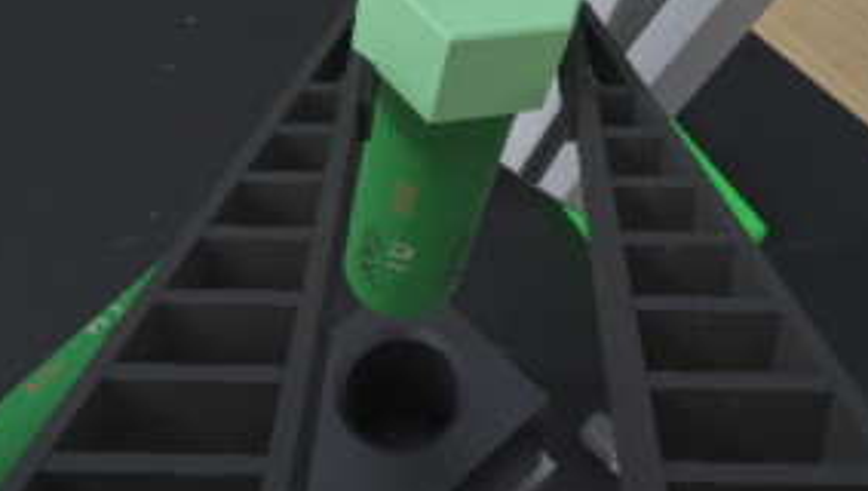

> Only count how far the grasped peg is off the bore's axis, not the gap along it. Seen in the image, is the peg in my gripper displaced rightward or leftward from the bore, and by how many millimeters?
Rightward, 1.8 mm
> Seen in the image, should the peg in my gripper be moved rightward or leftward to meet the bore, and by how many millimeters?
Leftward, 1.8 mm
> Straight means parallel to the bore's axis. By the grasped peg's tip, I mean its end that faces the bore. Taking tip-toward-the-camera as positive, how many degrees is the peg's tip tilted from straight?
-5 degrees
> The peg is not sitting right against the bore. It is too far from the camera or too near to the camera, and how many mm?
Too far from the camera, by 3.5 mm.
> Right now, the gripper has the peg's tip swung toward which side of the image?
Left
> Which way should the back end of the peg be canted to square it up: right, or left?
It should be canted left.
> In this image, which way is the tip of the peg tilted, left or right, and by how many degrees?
Left, 8 degrees
